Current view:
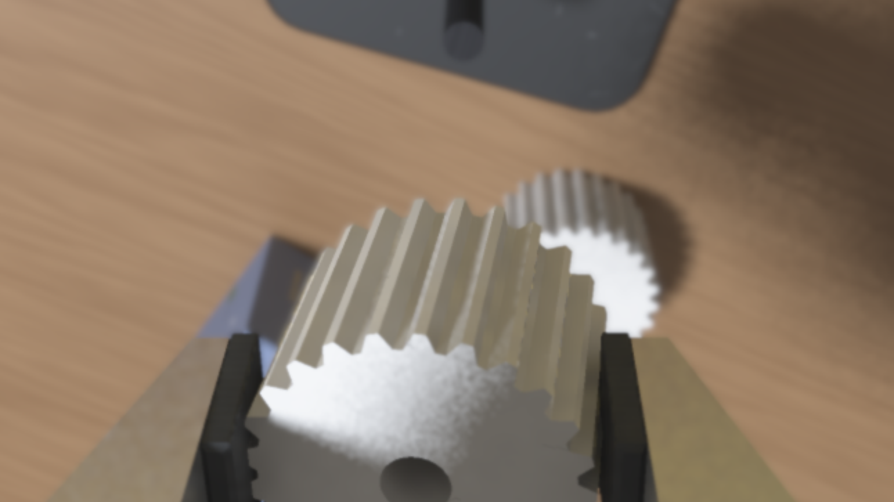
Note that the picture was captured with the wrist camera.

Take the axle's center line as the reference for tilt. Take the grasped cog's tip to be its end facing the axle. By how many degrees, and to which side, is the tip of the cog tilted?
7° to the right
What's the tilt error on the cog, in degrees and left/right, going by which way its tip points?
7° right
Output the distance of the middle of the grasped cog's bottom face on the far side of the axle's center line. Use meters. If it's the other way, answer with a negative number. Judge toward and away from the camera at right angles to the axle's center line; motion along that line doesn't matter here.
0.0013
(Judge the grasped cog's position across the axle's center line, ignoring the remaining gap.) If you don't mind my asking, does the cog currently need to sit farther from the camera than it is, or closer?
closer
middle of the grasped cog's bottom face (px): (454, 335)
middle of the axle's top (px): (463, 41)
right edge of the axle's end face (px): (484, 42)
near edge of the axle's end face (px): (464, 22)
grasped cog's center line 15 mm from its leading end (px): (427, 438)
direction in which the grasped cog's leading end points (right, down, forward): [0.15, -0.52, 0.84]
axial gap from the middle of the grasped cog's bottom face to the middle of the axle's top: 0.0671 m
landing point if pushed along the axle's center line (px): (464, 51)
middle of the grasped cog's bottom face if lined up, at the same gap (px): (453, 322)
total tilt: 7 degrees
